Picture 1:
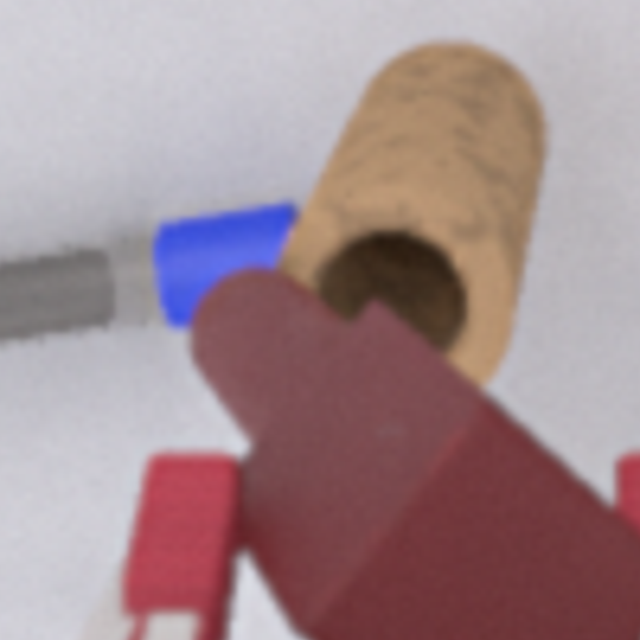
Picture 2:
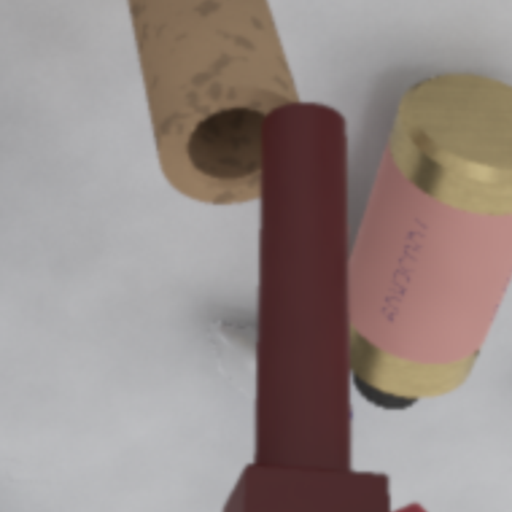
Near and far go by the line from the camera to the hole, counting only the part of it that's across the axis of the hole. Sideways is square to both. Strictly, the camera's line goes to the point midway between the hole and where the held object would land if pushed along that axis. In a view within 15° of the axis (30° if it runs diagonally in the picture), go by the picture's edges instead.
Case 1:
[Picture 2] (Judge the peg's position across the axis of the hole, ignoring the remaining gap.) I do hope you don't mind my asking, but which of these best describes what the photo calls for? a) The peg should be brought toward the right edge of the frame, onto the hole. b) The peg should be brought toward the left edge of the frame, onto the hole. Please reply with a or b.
b
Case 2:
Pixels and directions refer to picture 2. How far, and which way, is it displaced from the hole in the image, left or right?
10 mm right
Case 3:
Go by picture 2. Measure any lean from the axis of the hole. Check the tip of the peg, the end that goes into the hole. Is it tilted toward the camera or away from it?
Toward the camera
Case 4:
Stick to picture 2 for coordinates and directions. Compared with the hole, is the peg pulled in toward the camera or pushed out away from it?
Pulled in
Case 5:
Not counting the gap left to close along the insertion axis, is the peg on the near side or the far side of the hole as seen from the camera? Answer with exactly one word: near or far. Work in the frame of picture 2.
near
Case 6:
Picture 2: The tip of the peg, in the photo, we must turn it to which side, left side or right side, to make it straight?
left
